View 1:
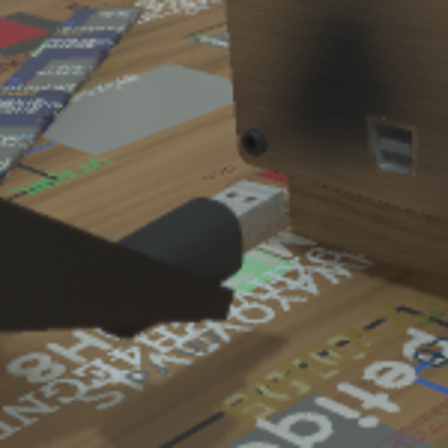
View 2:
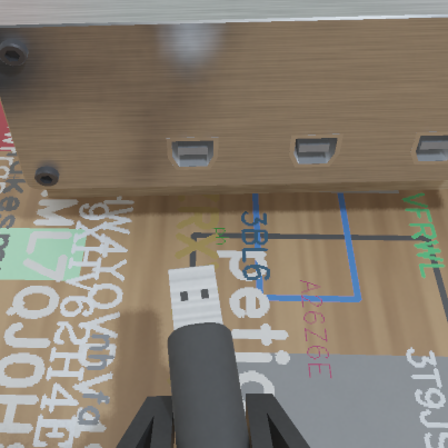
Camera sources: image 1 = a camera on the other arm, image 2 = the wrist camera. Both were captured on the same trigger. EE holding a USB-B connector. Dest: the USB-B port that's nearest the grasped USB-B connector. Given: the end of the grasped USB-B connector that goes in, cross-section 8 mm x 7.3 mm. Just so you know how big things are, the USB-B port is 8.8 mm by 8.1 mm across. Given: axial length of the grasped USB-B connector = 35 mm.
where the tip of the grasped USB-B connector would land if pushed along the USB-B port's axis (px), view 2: [190, 151]
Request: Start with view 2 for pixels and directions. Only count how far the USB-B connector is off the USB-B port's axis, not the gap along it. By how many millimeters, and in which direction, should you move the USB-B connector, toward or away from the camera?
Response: 1 mm away from the camera
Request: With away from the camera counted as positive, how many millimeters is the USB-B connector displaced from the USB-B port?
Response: -1 mm
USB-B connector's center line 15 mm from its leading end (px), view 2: [201, 357]
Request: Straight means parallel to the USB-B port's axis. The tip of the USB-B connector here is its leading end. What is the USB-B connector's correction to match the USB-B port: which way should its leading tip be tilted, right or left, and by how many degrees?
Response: Right, 6 degrees
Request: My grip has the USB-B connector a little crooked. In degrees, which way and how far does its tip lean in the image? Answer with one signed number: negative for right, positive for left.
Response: 6°
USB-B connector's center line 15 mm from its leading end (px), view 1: [203, 242]
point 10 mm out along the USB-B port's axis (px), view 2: [193, 190]
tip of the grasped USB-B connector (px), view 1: [265, 205]
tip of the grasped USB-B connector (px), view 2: [191, 277]
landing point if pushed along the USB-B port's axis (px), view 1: [389, 143]
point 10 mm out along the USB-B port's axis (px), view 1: [354, 167]
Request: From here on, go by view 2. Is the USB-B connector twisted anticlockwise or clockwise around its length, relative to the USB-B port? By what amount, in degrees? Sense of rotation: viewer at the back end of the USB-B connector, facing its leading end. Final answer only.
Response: 1° anticlockwise
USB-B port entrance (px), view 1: [392, 148]
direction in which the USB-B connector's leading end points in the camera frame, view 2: [-0.11, -0.69, 0.72]
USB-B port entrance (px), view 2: [192, 153]
